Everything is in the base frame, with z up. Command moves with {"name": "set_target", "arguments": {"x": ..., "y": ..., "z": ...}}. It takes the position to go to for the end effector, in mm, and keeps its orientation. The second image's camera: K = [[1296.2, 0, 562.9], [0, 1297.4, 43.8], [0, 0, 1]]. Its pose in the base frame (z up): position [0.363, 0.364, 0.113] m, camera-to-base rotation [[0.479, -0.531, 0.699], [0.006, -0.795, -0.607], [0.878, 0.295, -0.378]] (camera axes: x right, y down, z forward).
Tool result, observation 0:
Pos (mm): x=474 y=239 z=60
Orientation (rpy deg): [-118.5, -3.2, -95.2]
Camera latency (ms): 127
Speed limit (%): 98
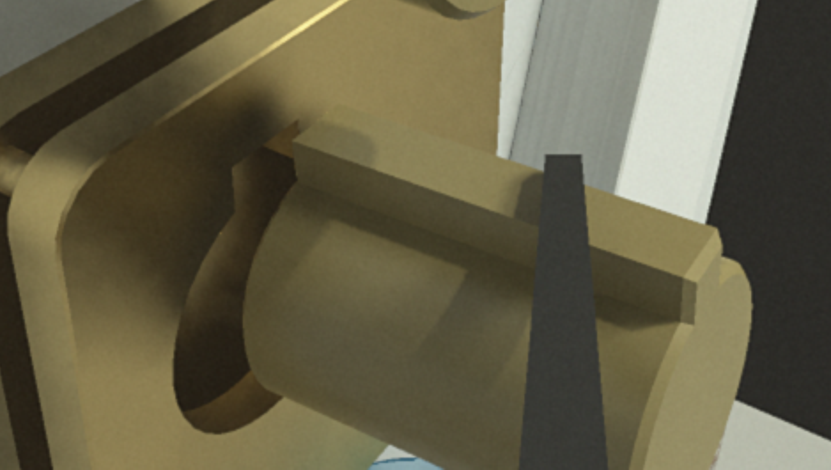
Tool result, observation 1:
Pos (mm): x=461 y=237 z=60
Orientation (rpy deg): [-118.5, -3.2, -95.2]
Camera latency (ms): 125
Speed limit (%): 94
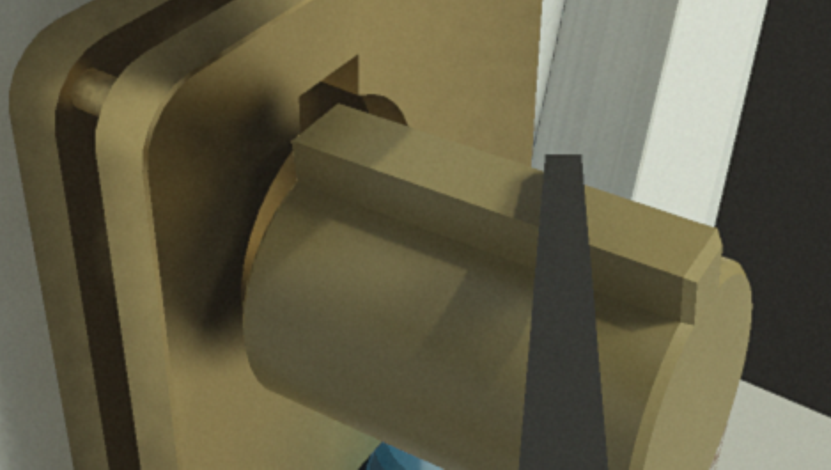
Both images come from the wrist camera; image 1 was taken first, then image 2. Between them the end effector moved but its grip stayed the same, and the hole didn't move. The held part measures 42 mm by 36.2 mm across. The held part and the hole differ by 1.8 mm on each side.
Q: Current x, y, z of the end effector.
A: x=461 y=237 z=60

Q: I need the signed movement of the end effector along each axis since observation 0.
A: x=-13 y=-2 z=0

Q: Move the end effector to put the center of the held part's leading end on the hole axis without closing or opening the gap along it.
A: {"name": "set_target", "arguments": {"x": 469, "y": 235, "z": 60}}
